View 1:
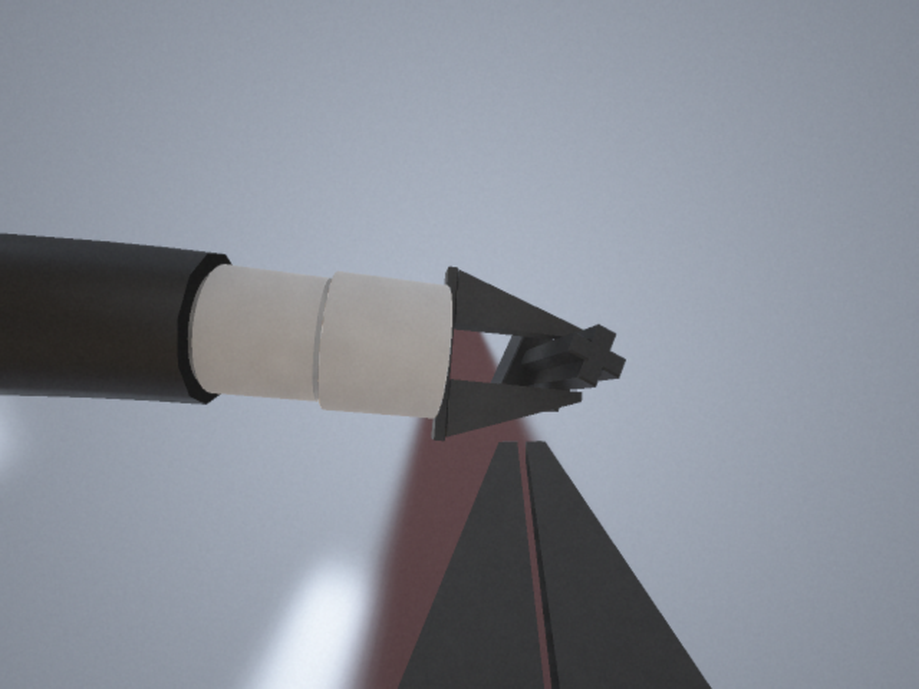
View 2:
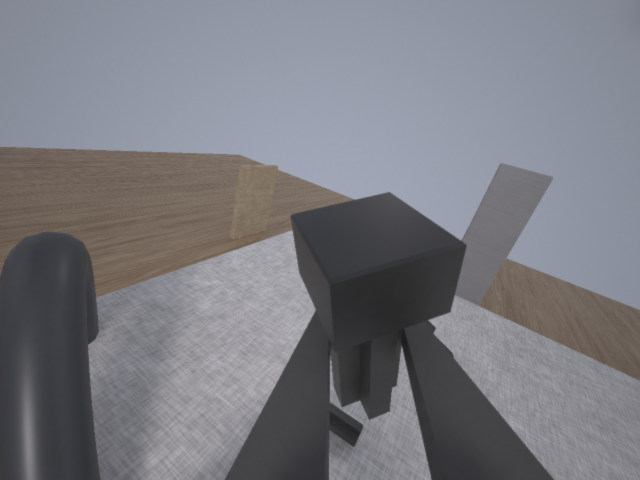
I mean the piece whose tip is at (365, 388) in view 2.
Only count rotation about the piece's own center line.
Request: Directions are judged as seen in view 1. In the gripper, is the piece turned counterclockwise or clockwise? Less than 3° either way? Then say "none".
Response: clockwise
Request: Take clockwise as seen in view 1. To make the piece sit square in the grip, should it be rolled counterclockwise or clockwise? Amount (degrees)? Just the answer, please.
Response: 21° counterclockwise
